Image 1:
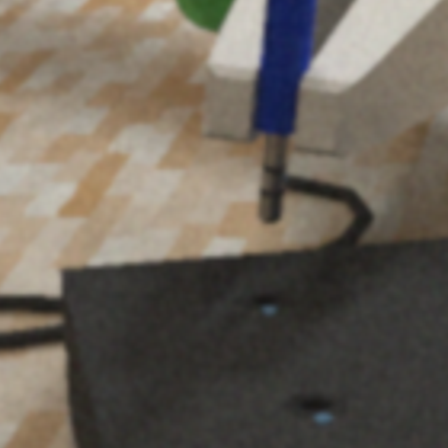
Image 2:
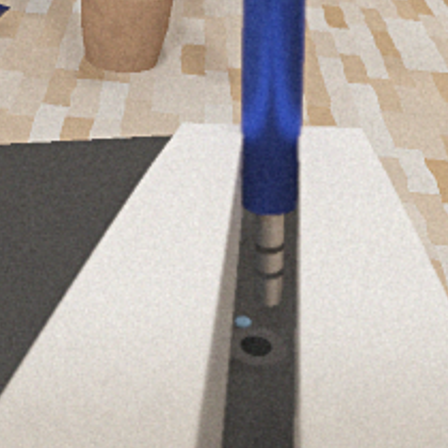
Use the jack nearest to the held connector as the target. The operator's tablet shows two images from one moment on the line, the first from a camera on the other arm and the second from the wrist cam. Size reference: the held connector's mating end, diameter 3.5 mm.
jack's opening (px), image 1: (263, 300)
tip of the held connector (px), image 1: (269, 221)
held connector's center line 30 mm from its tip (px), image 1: (289, 16)
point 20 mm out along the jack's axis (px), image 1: (260, 166)
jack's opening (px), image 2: (256, 346)
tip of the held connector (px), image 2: (267, 301)
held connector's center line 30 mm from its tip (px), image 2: (272, 75)
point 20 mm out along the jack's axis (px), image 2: (277, 211)
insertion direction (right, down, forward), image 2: [-0.14, 0.93, 0.33]
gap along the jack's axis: 10 mm
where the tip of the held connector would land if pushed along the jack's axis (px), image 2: (256, 370)
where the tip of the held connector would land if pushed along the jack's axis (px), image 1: (270, 288)
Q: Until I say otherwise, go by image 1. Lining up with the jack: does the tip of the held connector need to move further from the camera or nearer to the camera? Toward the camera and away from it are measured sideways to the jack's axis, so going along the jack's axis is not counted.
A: nearer
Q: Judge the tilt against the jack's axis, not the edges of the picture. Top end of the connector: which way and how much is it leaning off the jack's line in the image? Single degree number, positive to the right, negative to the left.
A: 7°
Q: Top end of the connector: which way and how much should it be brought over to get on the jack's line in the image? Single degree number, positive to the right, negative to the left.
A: -7°
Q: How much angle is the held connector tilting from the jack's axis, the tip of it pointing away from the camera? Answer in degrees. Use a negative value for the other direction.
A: 1
